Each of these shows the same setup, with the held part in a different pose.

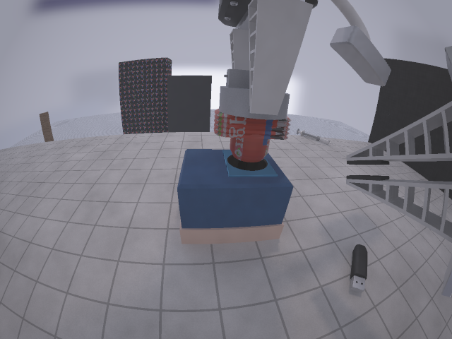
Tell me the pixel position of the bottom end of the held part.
(248, 155)

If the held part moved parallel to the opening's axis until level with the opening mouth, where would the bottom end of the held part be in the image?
(247, 161)

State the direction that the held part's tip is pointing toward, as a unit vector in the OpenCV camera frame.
[-0.06, 0.88, 0.47]

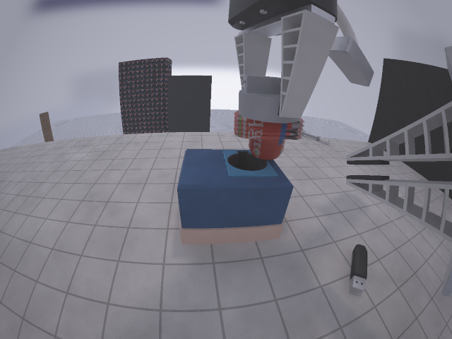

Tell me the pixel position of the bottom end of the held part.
(265, 153)

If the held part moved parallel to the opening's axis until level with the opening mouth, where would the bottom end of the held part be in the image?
(264, 156)

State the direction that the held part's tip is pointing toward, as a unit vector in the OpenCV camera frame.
[-0.01, 0.85, 0.53]

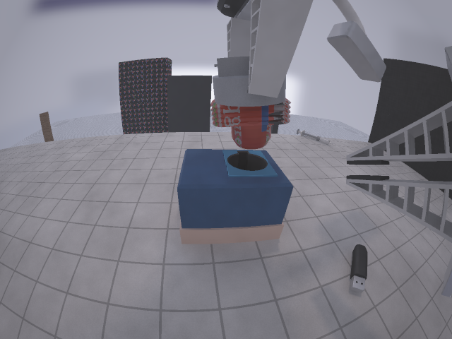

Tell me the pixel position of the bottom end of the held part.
(251, 141)

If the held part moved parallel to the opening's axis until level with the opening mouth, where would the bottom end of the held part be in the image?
(249, 160)

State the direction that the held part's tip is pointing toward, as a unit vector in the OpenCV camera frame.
[0.08, 0.82, 0.56]

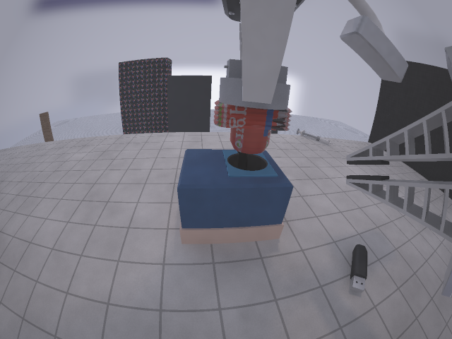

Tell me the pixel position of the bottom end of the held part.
(248, 147)

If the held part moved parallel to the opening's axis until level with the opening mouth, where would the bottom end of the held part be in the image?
(247, 160)

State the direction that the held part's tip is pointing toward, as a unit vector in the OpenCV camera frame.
[-0.06, 0.88, 0.47]

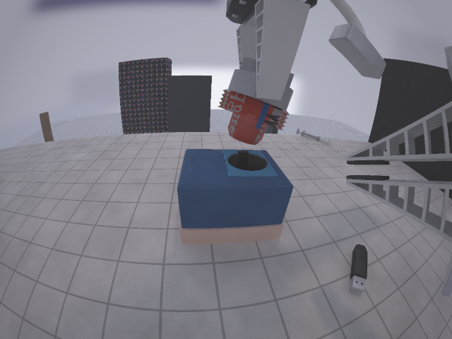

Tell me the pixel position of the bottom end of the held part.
(242, 139)

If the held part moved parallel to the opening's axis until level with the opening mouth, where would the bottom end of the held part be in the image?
(241, 154)

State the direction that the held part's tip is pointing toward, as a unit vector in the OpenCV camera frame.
[-0.31, 0.87, 0.37]

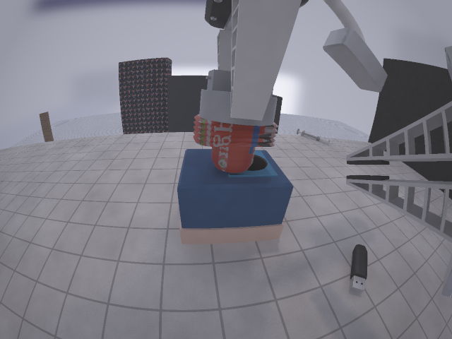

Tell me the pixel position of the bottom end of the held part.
(231, 165)

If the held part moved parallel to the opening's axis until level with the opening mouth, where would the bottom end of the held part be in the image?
(231, 167)

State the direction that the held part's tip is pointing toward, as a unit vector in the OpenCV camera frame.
[-0.10, 0.90, 0.42]

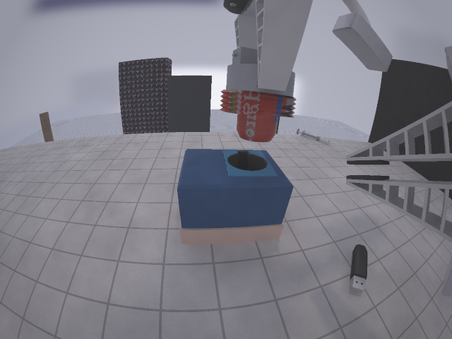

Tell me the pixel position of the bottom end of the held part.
(255, 137)

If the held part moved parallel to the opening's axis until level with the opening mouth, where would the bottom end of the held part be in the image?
(252, 161)

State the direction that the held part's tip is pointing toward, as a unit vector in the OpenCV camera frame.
[-0.06, 0.91, 0.41]

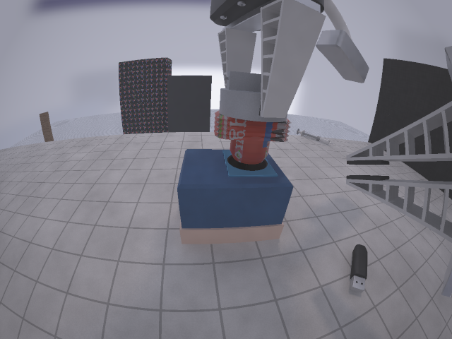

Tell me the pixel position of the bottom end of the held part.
(248, 157)

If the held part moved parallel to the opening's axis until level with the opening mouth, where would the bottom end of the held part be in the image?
(247, 161)

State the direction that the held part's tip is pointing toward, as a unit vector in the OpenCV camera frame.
[-0.06, 0.88, 0.47]
